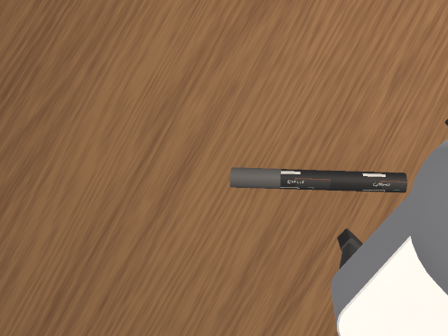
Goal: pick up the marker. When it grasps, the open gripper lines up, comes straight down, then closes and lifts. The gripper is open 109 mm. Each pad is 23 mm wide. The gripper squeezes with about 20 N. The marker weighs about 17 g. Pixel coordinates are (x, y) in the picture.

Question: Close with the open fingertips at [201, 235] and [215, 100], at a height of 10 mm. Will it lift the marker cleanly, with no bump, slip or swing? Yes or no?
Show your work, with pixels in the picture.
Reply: Way in: clear.
Between the pads: nothing. They close 8 mm to the side of it.
Answer: No
